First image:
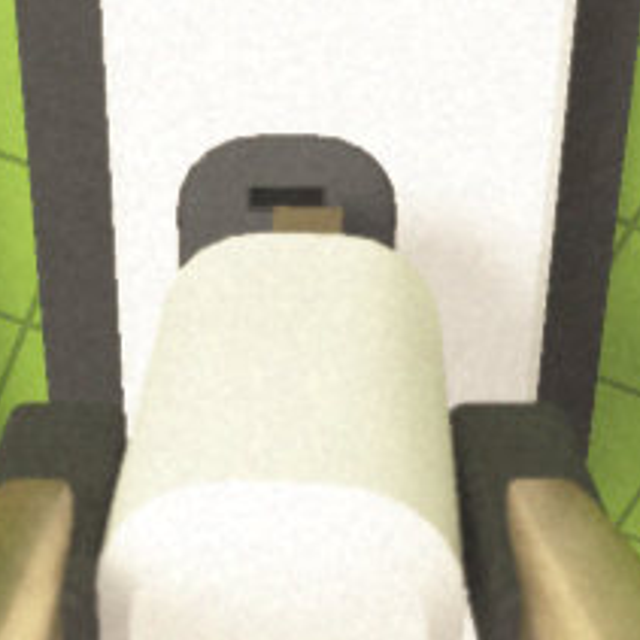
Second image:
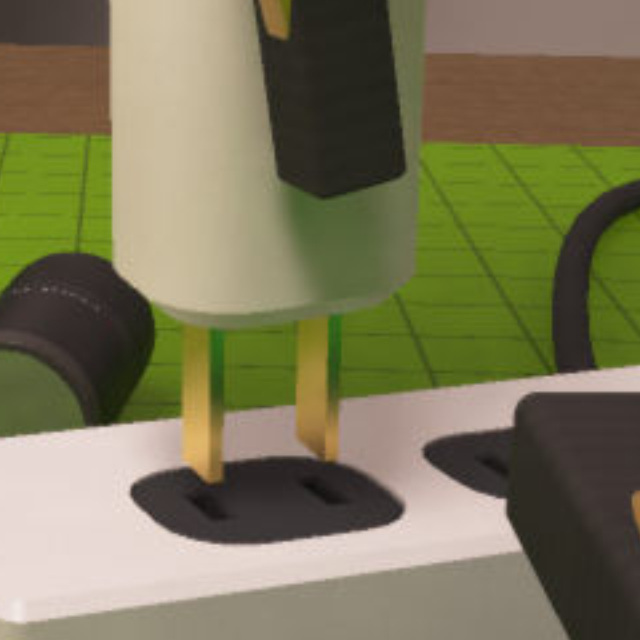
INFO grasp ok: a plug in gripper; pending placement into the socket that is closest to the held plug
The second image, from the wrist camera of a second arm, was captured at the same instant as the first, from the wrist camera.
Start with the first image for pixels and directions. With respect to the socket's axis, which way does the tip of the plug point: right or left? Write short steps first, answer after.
Tip at (307, 274)
50 mm back along its center line: (284, 593)
If it were straight, that would be at (321, 628)
The difference has a component of 35.9 px left
At about 14.53 px/mm, that's 35.9 / 14.53 = 2.5 mm
Its tail end leans asin(2.5 / 50) = 3° that way, so its tip points right
So: Right
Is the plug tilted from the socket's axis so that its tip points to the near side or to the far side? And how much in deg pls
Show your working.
If it were straight, the plug would be seen about 29° from end-on
It's seen about 26° from end-on
Its tail end leans 29 - 26 = 3° to the near side, so its tip points to the far side
So: 3 degrees to the far side
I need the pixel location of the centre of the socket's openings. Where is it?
(286, 257)
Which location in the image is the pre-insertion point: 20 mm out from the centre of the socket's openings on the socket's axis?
(288, 368)
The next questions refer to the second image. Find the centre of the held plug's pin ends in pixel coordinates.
(259, 462)
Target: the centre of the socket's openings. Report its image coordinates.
(266, 498)
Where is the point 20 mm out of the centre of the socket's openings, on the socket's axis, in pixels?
(275, 306)
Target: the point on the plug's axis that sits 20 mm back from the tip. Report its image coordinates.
(262, 275)
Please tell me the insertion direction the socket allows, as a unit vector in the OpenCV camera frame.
[-0.01, 0.96, 0.27]
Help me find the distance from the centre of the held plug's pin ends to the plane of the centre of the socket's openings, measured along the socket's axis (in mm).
3.0
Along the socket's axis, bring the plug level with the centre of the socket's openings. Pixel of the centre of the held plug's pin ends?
(258, 490)
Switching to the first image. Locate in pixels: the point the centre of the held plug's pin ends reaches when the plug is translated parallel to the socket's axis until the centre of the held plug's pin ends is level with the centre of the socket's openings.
(307, 258)
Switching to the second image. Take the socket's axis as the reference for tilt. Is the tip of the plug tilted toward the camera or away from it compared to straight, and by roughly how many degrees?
Away from the camera, 4°
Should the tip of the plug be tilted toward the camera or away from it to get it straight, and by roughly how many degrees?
Toward the camera, 4°
